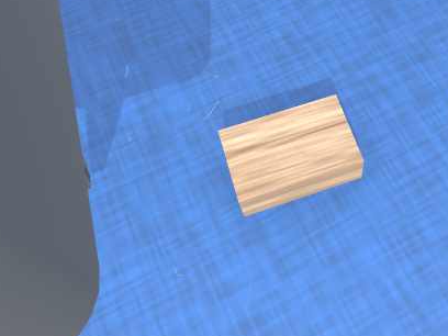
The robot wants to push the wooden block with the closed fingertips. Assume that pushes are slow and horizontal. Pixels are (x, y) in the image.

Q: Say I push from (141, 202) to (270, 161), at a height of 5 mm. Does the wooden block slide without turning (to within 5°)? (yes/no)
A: yes
